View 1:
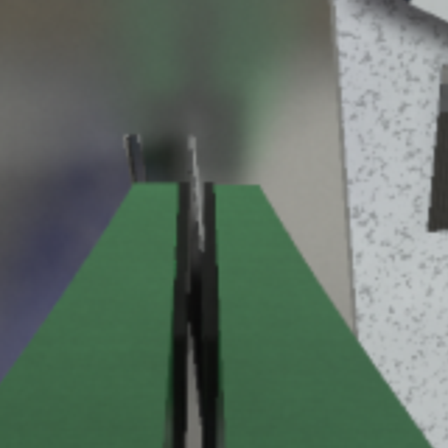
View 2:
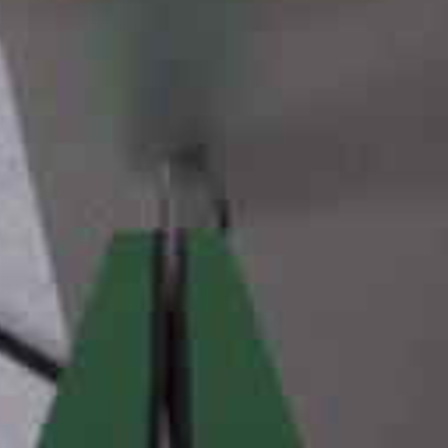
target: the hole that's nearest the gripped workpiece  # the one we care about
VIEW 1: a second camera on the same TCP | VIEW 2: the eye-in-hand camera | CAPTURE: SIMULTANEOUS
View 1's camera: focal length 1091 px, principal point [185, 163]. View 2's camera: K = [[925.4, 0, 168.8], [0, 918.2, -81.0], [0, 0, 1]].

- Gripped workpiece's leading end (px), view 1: [196, 191]
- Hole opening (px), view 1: [141, 194]
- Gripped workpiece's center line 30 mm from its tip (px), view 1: [195, 322]
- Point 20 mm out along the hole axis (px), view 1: [131, 274]
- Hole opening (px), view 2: [219, 191]
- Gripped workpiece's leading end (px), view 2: [169, 205]
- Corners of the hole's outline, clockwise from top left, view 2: [207, 145], [218, 144], [230, 235], [220, 236]
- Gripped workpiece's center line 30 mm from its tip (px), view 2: [169, 388]
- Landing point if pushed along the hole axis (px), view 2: [169, 198]
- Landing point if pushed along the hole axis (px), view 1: [196, 186]

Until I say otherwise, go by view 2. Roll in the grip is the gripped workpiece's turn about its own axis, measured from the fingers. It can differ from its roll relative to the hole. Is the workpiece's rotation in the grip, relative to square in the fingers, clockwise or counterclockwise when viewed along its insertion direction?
Counterclockwise

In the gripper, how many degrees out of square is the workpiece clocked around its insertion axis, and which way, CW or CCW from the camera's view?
5° CCW

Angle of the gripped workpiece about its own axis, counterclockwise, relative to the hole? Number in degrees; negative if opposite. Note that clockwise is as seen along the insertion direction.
-2

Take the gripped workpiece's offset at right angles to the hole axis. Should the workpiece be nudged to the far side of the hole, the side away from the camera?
No

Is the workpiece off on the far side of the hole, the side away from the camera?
Yes

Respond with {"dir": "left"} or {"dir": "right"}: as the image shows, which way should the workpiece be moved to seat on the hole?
{"dir": "right"}

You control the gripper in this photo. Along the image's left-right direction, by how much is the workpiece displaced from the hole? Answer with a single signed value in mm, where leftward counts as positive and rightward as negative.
+7.0 mm

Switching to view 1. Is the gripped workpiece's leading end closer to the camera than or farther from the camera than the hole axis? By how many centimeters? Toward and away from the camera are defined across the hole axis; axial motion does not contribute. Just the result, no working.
Closer, 0.16 cm
